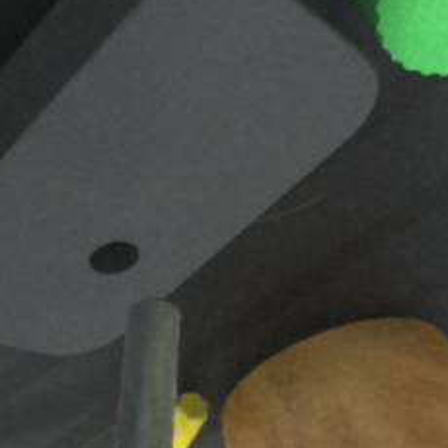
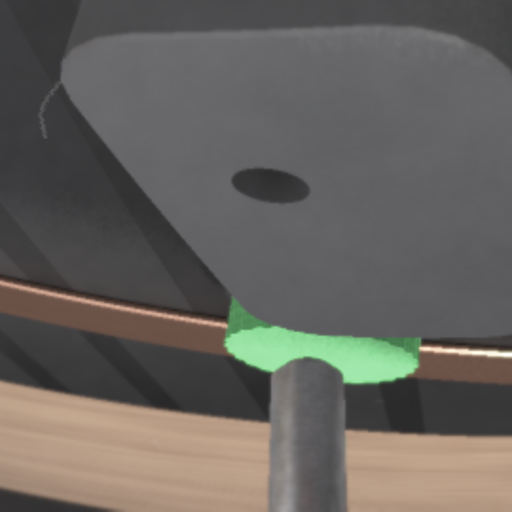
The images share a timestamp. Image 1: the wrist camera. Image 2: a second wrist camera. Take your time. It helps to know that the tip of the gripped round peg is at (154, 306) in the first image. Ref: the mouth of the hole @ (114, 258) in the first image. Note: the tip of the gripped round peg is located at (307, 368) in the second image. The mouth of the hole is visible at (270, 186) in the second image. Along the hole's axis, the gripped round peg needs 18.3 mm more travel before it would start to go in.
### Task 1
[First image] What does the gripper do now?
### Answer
Swing the gripped round peg's back end 16 degrees right, pivoting on its tip. Shift the gripped round peg 4.3 mm left and 9.4 mm away from the camera. Then guide it straight in.
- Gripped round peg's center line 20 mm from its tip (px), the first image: (145, 430)
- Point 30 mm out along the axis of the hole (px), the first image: (151, 410)
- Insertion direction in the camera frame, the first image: [-0.28, -0.74, 0.61]
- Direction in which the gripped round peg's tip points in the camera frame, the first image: [0.00, -0.79, 0.62]
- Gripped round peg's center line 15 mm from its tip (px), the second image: (307, 488)
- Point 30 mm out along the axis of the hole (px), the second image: (226, 445)
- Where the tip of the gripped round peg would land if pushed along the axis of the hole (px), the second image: (327, 221)
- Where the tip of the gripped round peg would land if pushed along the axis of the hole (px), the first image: (130, 217)
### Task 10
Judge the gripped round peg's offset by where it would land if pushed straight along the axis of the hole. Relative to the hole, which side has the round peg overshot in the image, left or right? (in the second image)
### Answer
Right
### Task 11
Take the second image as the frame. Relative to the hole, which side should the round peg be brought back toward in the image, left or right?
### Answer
Left
